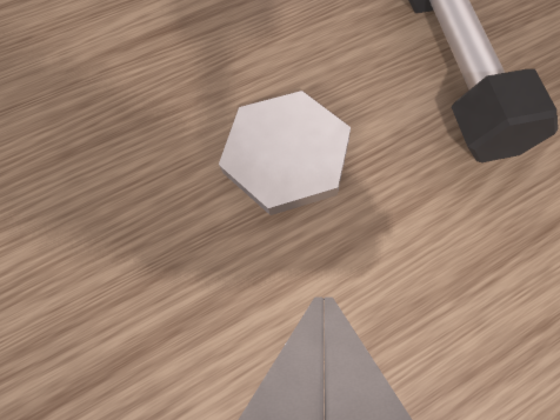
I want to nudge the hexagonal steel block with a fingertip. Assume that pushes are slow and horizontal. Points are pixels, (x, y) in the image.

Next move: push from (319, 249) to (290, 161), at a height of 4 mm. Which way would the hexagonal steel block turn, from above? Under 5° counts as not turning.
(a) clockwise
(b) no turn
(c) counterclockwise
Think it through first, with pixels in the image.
In the image, it goes mostly up.
The center of mass is at (286, 150).
The push's line passes through the center of mass.
Pushing up, through the center of mass, slides it with almost no turn.
Answer: b
